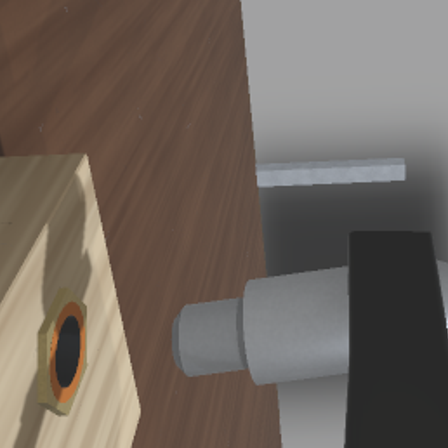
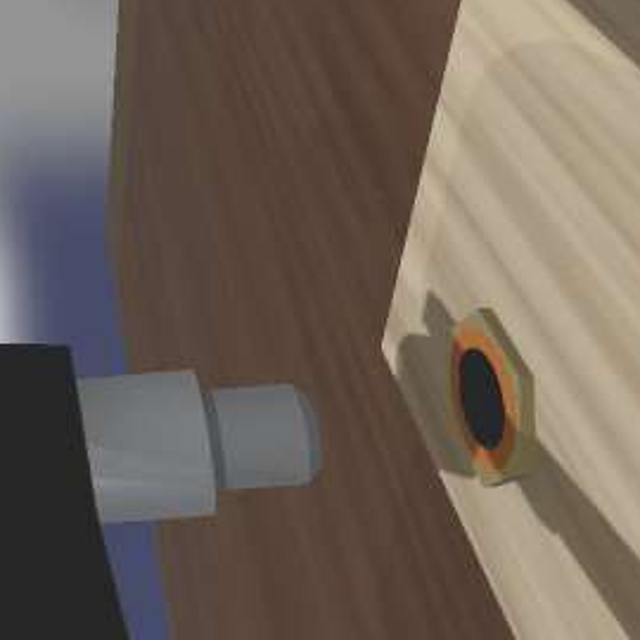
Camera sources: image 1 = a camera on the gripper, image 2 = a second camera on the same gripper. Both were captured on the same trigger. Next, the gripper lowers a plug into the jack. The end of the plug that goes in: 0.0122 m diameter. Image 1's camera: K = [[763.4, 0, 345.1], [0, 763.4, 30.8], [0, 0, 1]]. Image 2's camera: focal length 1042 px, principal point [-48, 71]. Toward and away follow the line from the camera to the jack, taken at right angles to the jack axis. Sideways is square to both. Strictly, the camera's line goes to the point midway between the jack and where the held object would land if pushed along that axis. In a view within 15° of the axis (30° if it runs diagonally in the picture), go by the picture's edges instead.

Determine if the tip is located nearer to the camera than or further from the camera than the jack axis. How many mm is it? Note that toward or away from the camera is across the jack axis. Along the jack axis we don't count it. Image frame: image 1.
Nearer, 3.7 mm
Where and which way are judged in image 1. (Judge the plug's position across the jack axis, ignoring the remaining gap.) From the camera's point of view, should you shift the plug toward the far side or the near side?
The far side
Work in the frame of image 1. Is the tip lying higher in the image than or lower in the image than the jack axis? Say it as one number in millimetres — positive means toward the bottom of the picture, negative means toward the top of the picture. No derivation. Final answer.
-0.8
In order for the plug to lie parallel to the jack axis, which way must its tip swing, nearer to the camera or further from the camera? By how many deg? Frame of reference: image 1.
Nearer, 4°
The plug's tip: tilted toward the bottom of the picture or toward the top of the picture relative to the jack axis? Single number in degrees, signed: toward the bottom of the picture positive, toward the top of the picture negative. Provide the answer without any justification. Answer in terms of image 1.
5
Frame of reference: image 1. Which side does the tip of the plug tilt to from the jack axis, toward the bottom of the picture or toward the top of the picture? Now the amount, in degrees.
Down, 5°
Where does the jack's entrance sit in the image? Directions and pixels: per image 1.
[68, 351]
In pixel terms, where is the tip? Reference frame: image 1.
[178, 341]
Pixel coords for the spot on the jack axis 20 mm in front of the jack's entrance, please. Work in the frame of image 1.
[175, 346]
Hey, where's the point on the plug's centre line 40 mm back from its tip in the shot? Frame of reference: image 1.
[395, 311]
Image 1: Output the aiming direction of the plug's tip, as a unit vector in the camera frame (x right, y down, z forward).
[-0.99, 0.15, 0.04]
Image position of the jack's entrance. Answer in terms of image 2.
[480, 397]
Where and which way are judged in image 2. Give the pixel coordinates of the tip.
[312, 431]
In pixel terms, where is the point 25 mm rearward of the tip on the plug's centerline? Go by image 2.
[117, 447]
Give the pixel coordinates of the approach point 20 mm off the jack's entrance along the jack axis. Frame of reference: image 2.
[322, 402]
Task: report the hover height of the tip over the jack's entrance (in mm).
21.5 mm
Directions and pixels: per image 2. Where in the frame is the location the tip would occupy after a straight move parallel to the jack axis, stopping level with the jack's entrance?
[482, 427]
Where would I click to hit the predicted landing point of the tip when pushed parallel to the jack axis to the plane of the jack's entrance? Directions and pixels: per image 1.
[61, 346]
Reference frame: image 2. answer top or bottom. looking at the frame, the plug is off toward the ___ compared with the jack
bottom
